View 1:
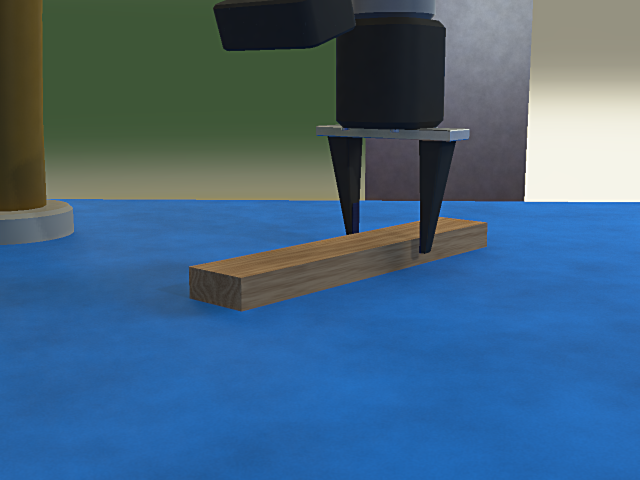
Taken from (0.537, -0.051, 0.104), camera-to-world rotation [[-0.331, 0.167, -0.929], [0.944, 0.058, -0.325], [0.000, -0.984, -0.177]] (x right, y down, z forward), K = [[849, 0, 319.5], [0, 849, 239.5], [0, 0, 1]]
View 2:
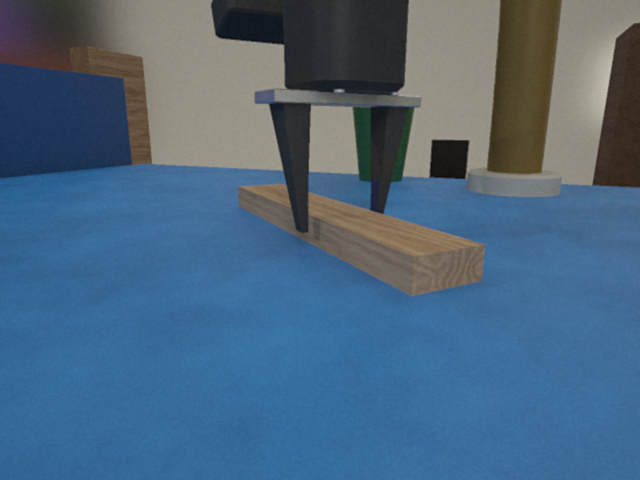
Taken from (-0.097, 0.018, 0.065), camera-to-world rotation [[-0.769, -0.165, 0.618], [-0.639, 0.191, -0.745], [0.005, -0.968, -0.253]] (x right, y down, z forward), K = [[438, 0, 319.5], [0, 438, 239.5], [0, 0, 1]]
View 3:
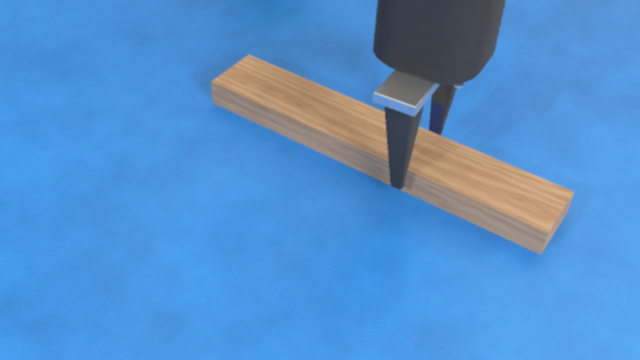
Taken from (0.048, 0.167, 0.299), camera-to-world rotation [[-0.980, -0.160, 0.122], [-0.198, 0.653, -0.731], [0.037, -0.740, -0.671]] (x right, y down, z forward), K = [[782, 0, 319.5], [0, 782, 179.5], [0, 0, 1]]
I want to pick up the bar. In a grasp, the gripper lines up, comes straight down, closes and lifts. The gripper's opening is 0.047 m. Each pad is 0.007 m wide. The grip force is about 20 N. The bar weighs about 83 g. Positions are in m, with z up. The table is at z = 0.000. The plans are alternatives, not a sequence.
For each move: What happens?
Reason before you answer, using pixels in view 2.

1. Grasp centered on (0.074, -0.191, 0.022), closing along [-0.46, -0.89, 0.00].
Open fingertips: (287, 198) and (357, 194)
Their height above the table: 0.022 m
Way in: clear.
Between the pads: nothing. They close 0.006 m short of it.
Answer: The fingers miss it, and close on air.

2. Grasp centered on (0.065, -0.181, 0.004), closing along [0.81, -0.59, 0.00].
Open fingertips: (314, 222) and (335, 240)
Their height above the table: 0.004 m
Way in: a finger hits the bar at (319, 203).
Answer: A finger hits the bar on the way in.

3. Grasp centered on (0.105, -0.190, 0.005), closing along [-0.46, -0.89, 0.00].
Open fingertips: (251, 220) and (318, 214)
Their height above the table: 0.005 m
Way in: a finger hits the bar at (321, 200).
Answer: A finger hits the bar on the way in.
